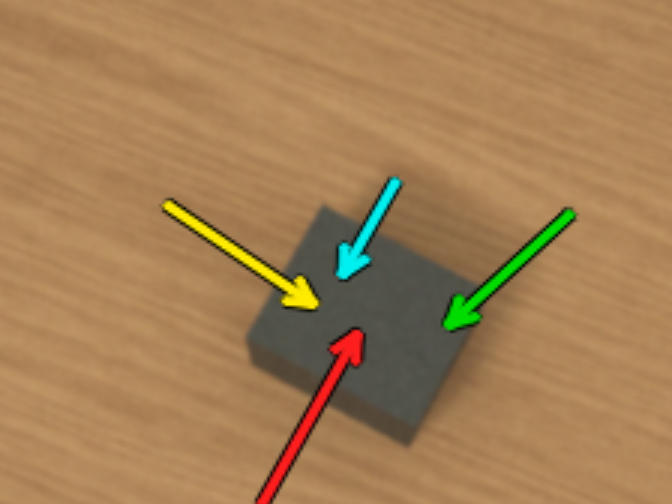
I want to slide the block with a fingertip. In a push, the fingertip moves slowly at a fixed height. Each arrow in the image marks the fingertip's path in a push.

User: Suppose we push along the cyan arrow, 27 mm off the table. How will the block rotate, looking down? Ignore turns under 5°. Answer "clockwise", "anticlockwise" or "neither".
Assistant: anticlockwise
